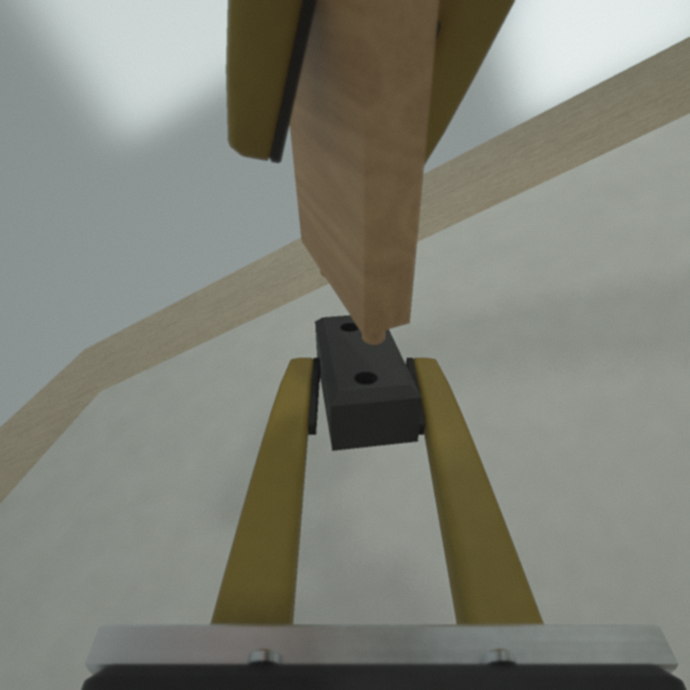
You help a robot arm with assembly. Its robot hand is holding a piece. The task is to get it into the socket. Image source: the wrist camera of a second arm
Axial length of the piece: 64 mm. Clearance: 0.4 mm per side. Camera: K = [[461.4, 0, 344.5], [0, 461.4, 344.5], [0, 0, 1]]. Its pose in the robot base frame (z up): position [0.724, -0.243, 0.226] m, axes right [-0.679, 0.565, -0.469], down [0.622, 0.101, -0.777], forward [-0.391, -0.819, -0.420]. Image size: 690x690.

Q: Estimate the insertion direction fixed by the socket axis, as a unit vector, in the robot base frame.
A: [0.33, -0.31, -0.89]

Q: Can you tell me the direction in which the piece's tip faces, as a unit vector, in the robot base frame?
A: [0.17, -0.47, -0.87]

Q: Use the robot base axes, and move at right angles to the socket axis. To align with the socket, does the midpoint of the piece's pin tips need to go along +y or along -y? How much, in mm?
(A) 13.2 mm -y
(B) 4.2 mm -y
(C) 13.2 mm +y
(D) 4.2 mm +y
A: B

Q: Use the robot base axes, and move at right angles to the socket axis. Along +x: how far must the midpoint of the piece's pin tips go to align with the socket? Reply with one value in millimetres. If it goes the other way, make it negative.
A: -5.6

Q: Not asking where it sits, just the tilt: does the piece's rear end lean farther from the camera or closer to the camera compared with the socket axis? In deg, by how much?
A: Closer, 13 degrees

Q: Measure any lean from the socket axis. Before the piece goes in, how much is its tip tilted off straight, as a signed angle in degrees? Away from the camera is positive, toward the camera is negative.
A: +13°

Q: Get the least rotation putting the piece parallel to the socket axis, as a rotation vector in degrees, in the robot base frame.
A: [9, -8, 6]

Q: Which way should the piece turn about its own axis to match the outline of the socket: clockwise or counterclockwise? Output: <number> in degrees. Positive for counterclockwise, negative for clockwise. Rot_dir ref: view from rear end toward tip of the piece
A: -14

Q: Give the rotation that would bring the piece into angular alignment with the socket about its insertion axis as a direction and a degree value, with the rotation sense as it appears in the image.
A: clockwise 14 deg

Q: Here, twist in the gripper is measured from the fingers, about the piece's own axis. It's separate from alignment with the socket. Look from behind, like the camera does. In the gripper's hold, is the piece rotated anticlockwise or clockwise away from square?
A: It's rotated anticlockwise by 3 degrees.

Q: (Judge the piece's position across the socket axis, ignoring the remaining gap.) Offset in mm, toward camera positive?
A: 6.8 mm

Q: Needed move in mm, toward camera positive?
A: -6.8 mm
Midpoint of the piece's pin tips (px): (349, 303)
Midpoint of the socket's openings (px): (357, 350)
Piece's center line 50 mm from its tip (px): (344, 62)
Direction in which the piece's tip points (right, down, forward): [0.03, 0.73, 0.68]
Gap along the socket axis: 16.8 mm
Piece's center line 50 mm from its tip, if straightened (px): (346, 56)
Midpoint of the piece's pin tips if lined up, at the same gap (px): (356, 292)
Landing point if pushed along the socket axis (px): (350, 363)
